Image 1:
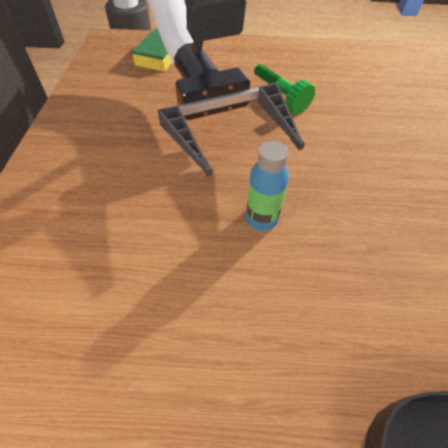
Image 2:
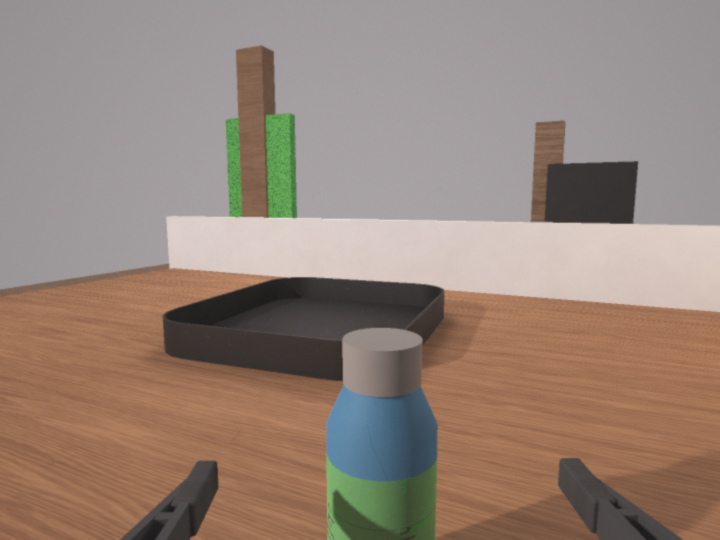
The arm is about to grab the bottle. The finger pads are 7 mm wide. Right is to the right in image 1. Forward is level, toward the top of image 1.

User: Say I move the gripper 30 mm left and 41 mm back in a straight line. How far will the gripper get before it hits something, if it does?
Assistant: About 39 mm
